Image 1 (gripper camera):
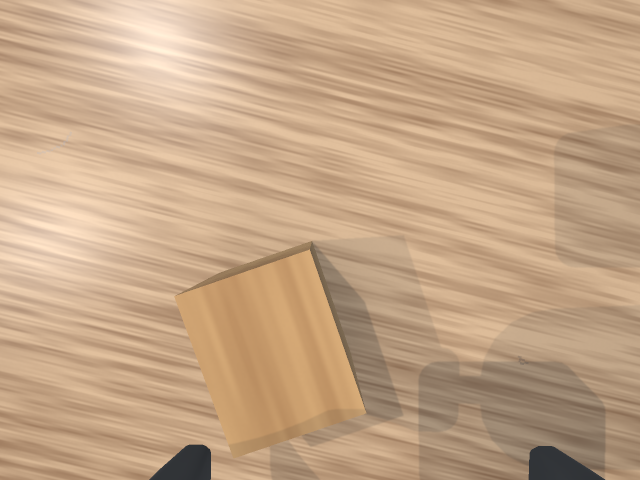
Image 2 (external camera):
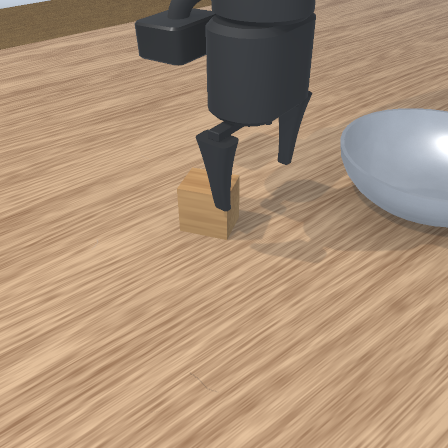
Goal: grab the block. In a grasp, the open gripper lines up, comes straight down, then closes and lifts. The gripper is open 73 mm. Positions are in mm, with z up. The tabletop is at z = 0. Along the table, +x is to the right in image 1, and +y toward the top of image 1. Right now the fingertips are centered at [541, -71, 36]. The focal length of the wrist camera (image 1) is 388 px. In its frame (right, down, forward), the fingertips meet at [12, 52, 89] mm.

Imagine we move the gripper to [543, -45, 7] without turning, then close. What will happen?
A finger hits the block on the way in.
